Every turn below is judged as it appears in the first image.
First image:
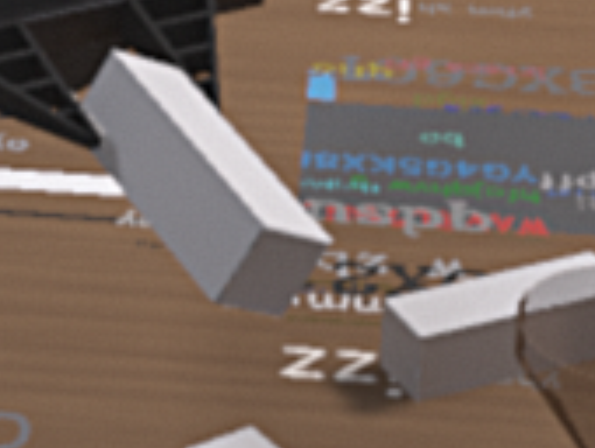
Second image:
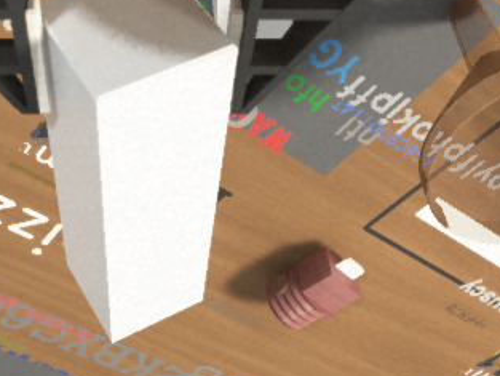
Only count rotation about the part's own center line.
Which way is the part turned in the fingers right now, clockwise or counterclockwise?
clockwise
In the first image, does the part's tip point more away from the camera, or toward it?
toward
